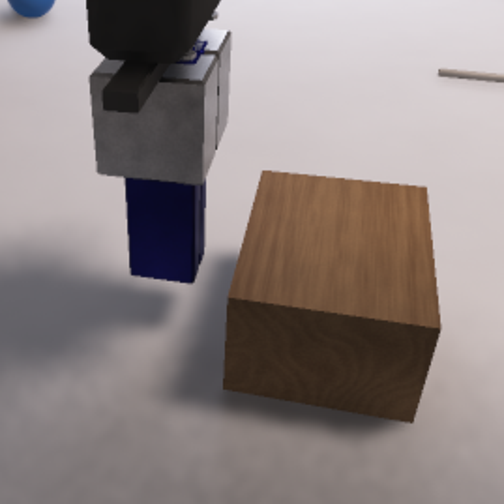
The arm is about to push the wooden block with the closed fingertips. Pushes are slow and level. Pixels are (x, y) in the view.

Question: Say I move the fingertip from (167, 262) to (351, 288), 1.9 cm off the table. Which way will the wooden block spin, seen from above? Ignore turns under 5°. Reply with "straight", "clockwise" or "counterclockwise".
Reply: straight
